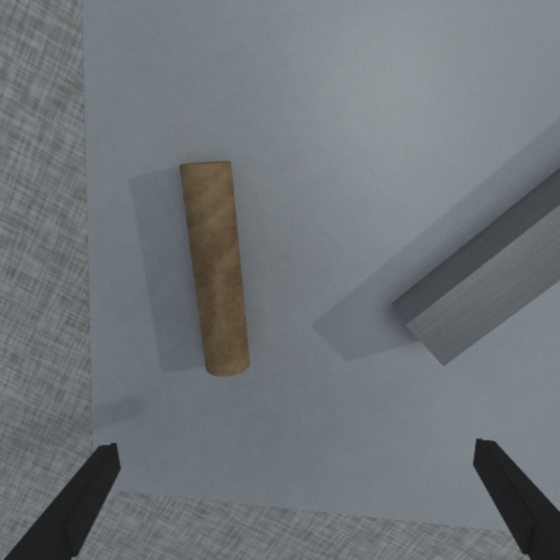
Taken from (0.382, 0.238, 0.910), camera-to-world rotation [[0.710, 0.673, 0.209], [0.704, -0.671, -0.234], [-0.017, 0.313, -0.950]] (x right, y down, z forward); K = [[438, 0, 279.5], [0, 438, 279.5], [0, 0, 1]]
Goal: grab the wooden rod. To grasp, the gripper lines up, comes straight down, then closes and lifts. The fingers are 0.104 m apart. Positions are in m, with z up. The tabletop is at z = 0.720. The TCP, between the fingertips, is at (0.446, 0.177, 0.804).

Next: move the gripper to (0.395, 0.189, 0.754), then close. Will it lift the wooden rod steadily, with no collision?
No

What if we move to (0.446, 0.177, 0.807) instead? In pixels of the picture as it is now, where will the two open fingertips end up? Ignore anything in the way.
(116, 461) and (477, 457)

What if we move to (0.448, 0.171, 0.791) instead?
(128, 441) and (448, 437)
